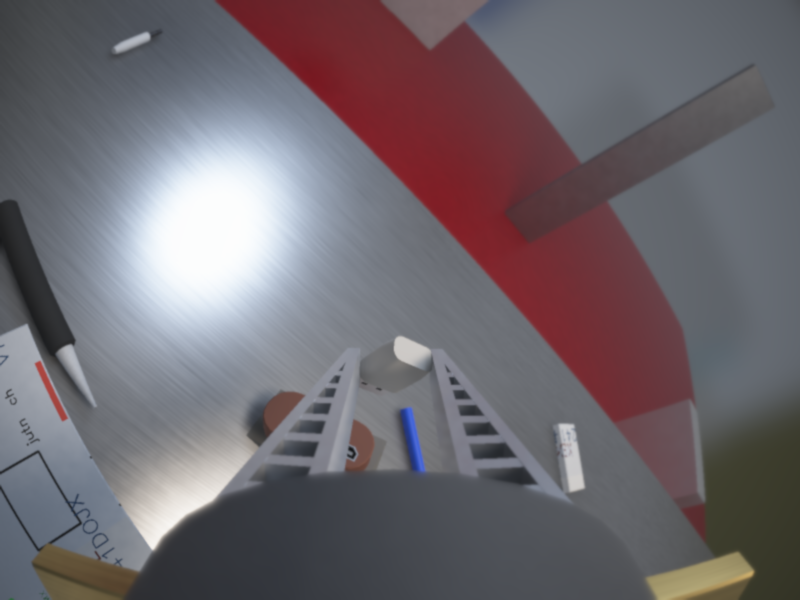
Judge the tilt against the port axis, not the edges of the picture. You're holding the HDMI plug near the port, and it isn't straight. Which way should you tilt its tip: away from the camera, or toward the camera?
toward
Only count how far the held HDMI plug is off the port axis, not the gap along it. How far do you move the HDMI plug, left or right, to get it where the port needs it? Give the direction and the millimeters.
4.6 mm left
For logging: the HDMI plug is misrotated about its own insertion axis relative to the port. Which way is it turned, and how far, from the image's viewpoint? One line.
counterclockwise 22.2 degrees
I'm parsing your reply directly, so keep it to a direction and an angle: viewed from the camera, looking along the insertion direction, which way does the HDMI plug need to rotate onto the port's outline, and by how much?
clockwise 22.2°
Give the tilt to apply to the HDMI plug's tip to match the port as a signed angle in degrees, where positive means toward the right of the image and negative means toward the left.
+26.0°
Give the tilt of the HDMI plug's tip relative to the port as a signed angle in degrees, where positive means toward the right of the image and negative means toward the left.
-26.0°
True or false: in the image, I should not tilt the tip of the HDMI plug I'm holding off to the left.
True
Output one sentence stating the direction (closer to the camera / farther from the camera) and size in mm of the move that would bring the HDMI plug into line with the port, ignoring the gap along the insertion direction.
Move it 8.0 mm closer to the camera.
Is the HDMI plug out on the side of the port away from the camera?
Yes
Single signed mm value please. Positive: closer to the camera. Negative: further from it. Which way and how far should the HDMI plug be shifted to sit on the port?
8.0
